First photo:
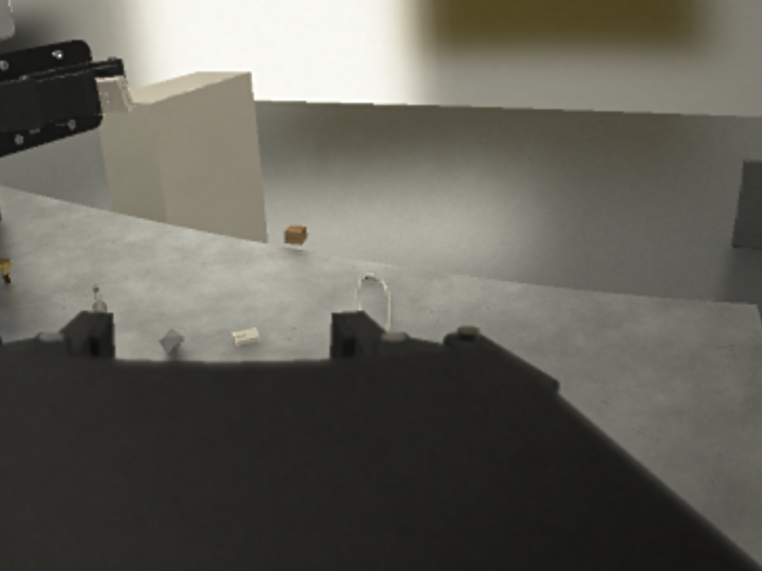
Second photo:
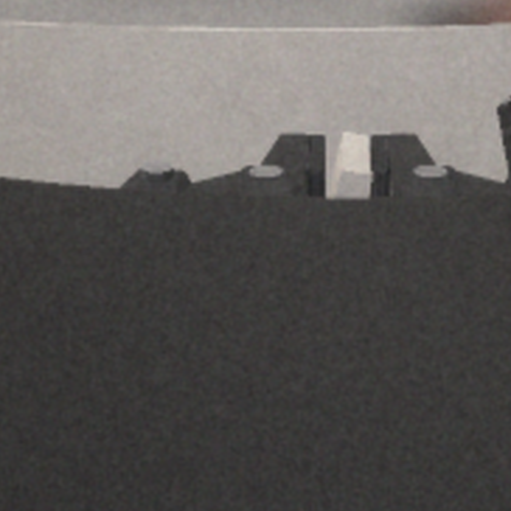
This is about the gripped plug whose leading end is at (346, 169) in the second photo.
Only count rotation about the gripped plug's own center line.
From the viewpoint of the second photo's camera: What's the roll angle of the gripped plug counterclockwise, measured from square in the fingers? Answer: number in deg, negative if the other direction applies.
-12

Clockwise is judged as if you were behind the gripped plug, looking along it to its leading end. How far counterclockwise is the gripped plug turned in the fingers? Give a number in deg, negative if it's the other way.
-12

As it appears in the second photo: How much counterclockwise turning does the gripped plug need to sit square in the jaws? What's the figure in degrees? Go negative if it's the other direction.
12

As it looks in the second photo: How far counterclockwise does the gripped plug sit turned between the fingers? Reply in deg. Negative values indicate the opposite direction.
-12
